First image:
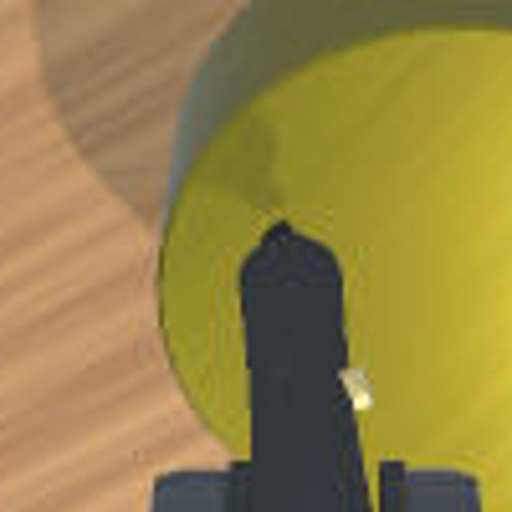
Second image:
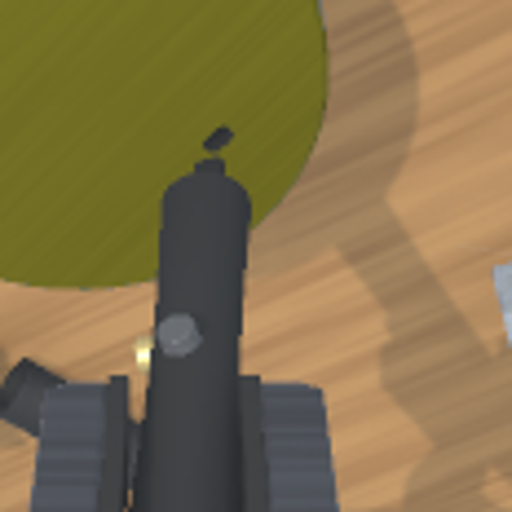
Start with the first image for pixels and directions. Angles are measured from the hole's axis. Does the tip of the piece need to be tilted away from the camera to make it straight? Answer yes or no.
no
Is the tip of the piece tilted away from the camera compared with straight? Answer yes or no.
yes
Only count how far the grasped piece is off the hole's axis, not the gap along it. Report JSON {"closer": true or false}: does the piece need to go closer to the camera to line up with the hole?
{"closer": false}
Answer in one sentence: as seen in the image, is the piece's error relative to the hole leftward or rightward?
Its error is rightward.
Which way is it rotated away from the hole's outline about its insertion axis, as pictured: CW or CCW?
CW
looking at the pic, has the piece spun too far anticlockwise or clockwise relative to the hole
clockwise
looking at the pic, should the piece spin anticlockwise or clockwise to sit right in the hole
anticlockwise
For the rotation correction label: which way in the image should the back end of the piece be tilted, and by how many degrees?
Left, 2°
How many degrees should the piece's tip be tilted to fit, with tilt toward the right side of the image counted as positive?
2°
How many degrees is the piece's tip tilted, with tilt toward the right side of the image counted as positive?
-2°
